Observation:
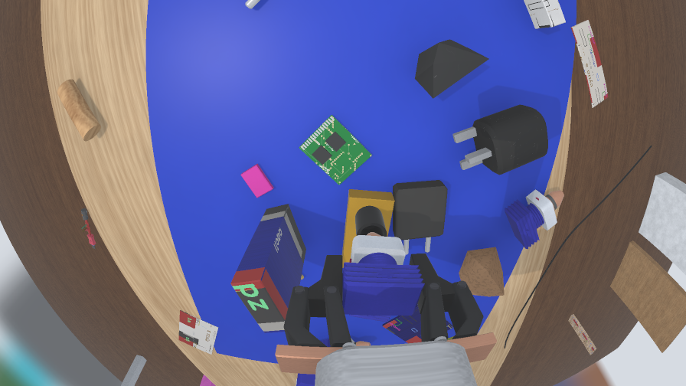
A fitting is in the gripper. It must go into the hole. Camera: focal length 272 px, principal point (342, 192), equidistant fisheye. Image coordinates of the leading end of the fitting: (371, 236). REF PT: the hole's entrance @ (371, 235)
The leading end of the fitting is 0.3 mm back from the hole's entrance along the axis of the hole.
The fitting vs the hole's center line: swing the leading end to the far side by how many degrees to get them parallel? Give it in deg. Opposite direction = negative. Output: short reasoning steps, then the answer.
Leading end at (371, 236)
50 mm back along its center line: (380, 289)
If it were straight, that would be at (380, 289)
The difference has a component of 0.0 px to the near side
At about 1.31 px/mm, that's 0.0 / 1.31 = 0.0 mm
Its rear end leans asin(0.0 / 50) = 0° that way
Answer: 0
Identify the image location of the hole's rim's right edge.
(383, 233)
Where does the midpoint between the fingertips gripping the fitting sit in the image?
(376, 264)
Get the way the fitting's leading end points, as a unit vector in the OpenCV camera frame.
[0.00, -0.42, 0.91]
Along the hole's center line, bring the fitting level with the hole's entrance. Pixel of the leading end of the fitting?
(371, 235)
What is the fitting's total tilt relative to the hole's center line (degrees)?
0
